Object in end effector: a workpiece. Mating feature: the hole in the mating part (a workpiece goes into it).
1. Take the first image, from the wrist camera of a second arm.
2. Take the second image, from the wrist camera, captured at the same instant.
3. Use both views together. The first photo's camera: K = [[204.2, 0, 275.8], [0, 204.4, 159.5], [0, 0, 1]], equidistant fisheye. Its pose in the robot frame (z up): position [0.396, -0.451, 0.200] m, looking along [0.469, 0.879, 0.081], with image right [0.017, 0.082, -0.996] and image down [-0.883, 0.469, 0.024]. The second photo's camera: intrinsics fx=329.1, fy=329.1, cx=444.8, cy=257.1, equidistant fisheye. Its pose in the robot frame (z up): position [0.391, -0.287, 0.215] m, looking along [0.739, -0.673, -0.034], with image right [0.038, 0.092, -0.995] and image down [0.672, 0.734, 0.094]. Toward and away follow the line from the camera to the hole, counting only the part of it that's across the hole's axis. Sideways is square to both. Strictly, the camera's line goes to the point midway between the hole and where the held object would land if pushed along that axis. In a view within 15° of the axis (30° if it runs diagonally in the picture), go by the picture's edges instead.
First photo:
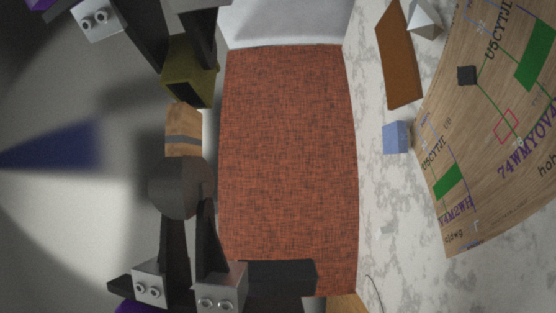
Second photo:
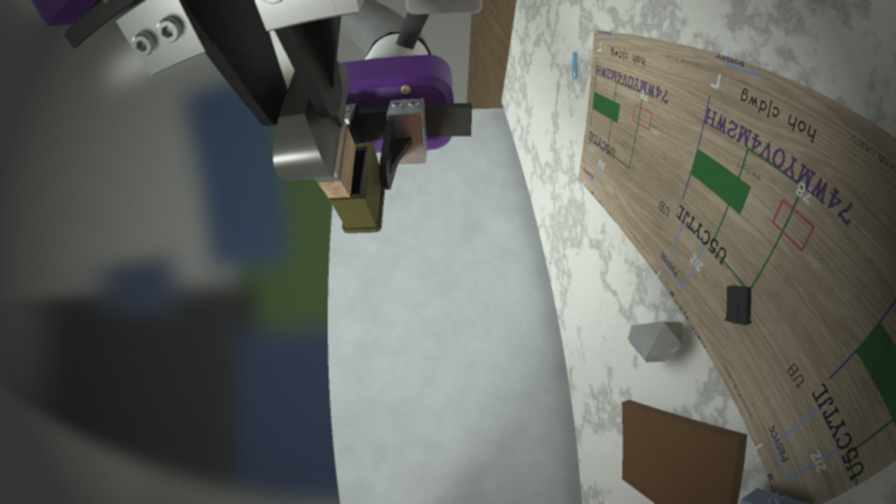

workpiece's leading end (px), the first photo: (186, 108)
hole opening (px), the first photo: (187, 96)
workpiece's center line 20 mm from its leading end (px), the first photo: (185, 154)
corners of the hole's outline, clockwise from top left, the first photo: (168, 85), (186, 83), (204, 106), (189, 107)
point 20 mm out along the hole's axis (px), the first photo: (182, 141)
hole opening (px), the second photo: (352, 169)
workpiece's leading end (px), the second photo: (343, 172)
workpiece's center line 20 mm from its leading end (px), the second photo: (327, 142)
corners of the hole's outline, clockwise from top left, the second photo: (346, 149), (365, 148), (358, 192), (337, 193)
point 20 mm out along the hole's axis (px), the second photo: (338, 134)
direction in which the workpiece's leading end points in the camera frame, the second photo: [-0.01, 0.25, 0.97]
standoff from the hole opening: 3.8 mm
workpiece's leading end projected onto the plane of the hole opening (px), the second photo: (345, 178)
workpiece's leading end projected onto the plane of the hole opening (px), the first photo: (187, 101)

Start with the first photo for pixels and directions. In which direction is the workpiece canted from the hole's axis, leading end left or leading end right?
left

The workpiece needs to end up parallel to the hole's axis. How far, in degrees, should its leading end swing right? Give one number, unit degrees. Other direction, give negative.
5

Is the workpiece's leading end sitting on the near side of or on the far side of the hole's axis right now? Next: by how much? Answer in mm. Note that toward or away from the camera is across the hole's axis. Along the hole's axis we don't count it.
4.6 mm to the far side

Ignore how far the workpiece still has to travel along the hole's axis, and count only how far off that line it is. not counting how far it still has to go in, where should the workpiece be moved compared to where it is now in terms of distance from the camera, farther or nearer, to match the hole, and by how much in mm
nearer, 4.6 mm

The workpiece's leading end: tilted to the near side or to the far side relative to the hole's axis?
near side

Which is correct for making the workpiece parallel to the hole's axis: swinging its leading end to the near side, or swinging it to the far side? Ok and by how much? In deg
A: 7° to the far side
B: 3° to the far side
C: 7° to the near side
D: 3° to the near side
A

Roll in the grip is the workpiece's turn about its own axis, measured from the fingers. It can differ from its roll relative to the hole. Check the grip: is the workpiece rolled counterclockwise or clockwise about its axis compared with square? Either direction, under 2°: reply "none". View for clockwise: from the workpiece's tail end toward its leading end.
none

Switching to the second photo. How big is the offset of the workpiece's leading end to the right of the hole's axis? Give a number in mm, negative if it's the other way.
-3.6

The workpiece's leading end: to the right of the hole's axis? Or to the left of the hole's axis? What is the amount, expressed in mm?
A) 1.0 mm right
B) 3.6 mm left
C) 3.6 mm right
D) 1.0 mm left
B
